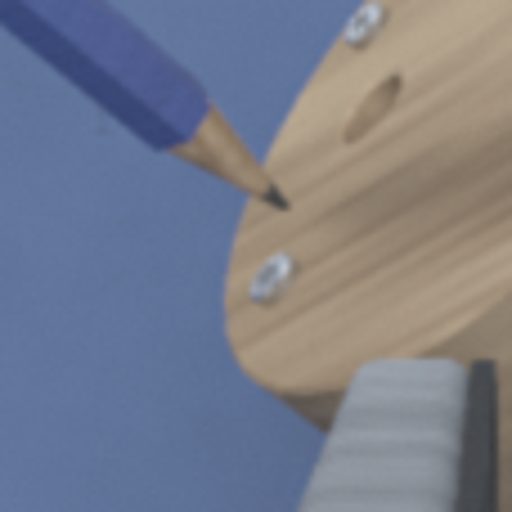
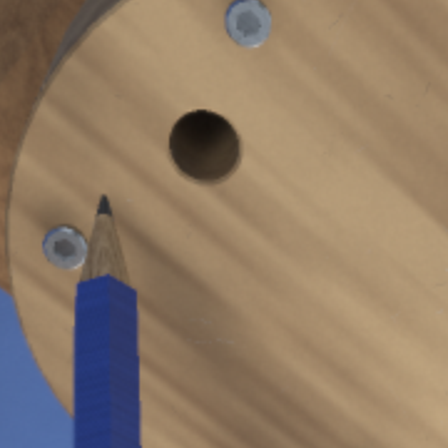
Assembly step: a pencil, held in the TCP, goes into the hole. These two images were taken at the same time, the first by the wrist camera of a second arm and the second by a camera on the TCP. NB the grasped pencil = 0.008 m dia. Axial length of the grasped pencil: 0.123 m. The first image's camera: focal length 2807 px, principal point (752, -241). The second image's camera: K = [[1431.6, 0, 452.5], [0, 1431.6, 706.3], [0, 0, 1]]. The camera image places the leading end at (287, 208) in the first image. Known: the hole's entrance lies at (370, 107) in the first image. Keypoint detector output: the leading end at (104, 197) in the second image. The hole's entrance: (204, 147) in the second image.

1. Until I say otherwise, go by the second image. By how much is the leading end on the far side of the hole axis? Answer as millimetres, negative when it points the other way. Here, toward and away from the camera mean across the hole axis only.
9
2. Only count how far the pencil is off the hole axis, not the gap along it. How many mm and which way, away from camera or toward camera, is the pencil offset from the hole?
9 mm away from the camera.
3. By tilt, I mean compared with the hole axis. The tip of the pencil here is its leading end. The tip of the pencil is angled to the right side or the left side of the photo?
It is angled to the left side.
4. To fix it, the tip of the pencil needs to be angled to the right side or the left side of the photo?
It needs to be angled to the right side.
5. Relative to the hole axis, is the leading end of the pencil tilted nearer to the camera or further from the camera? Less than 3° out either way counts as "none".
Nearer
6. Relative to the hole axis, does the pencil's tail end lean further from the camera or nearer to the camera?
Further
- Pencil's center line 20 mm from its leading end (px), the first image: (166, 106)
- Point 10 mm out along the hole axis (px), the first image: (298, 49)
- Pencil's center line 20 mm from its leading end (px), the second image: (105, 311)
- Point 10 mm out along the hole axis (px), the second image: (202, 172)
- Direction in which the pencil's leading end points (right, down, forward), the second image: [-0.13, -0.85, 0.51]
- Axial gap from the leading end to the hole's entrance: 2 mm
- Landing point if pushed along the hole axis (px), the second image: (105, 192)
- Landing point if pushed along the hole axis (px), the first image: (301, 219)
